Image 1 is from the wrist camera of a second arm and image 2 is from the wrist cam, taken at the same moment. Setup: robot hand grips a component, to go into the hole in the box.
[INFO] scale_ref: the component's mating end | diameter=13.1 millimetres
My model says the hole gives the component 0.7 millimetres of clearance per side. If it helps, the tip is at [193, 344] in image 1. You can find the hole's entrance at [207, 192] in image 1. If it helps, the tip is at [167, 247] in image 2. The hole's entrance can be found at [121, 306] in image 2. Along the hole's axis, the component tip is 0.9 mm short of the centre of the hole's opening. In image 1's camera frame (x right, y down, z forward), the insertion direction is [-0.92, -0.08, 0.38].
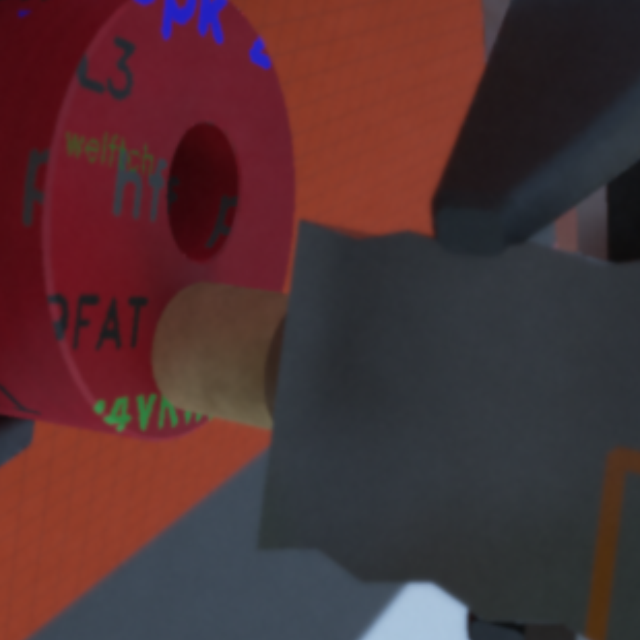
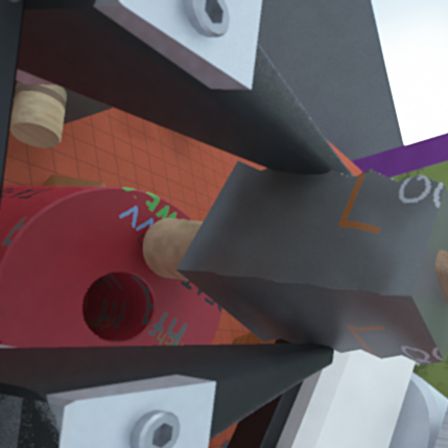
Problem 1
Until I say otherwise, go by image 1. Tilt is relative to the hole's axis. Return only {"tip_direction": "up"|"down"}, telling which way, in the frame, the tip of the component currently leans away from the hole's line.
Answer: {"tip_direction": "up"}
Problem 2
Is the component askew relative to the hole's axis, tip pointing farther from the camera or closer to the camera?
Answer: farther
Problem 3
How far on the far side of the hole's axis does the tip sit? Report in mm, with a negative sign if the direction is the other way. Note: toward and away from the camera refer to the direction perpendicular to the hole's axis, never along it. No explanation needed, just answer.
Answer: -1.0
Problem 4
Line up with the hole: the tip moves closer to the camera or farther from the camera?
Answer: farther
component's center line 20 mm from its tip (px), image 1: [363, 376]
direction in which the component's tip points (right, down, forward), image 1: [-0.86, -0.10, 0.50]
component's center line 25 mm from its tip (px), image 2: [269, 259]
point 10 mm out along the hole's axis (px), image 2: [158, 310]
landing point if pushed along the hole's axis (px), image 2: [164, 247]
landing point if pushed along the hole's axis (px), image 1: [185, 343]
